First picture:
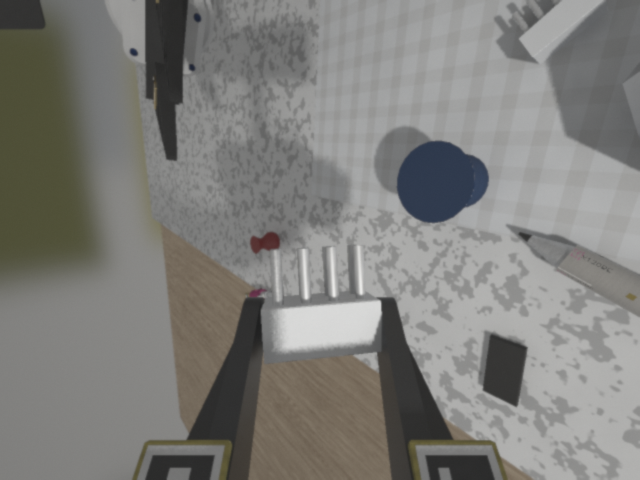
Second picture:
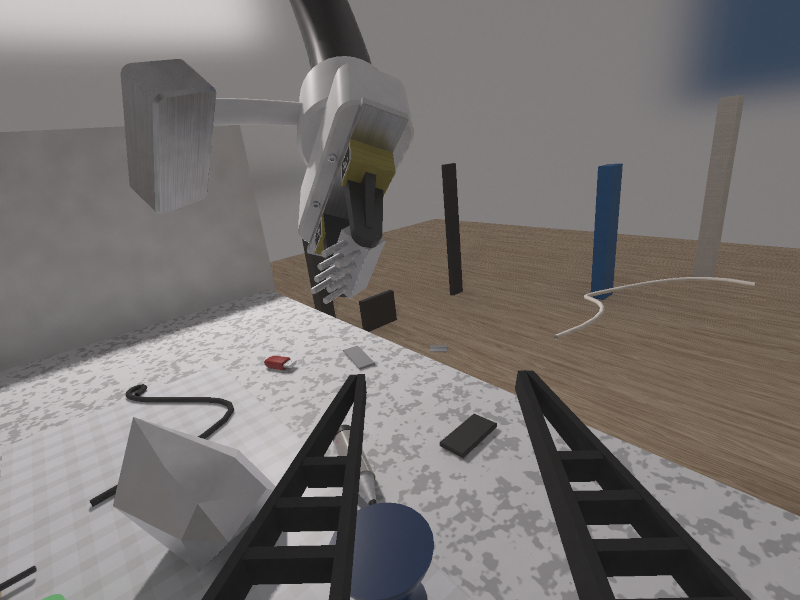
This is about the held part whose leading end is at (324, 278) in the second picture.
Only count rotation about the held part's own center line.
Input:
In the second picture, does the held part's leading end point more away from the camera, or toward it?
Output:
Toward
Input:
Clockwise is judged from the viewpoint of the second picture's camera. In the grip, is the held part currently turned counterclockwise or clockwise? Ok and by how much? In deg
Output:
Counterclockwise, 7°
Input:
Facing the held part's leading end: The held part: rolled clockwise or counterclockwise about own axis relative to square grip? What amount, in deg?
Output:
Counterclockwise, 7°
